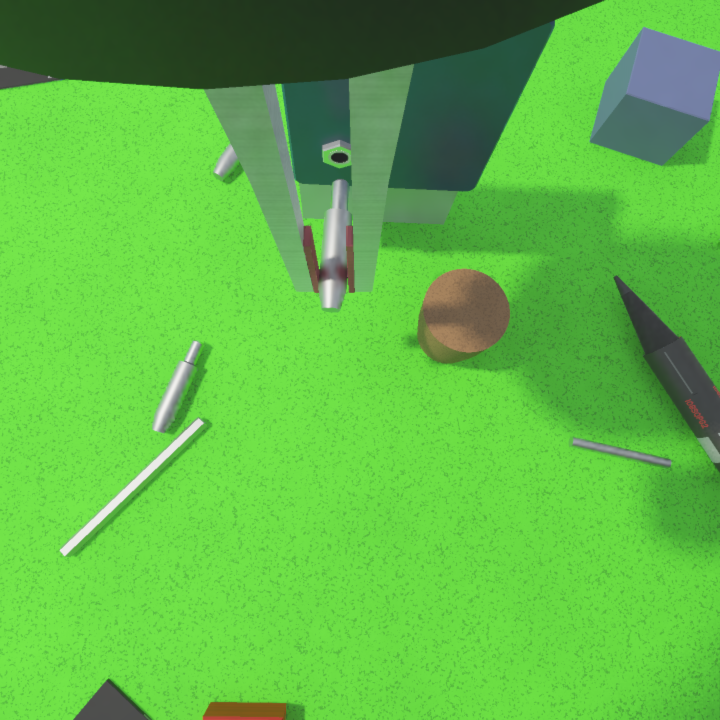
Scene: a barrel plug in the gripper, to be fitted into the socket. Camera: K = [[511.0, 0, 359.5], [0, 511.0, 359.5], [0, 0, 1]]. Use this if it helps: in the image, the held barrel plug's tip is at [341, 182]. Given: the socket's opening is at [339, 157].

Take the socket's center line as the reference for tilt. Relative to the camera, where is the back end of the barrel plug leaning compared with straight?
Away from the camera

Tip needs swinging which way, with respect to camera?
Away from the camera.
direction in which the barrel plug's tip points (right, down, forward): [0.07, -0.98, 0.17]

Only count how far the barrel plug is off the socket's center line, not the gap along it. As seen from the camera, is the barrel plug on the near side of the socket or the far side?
near

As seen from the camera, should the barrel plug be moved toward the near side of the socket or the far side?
far
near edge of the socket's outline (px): [339, 152]
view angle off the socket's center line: 56°
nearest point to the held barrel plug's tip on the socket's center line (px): [338, 186]

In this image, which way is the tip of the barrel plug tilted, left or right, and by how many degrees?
Right, 3 degrees

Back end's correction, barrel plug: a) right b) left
a
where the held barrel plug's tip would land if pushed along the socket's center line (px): [342, 153]

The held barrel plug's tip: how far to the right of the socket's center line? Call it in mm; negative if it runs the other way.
0.7

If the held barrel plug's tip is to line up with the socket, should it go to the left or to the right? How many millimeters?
left, 0.7 mm
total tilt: 4°
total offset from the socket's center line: 2.4 mm
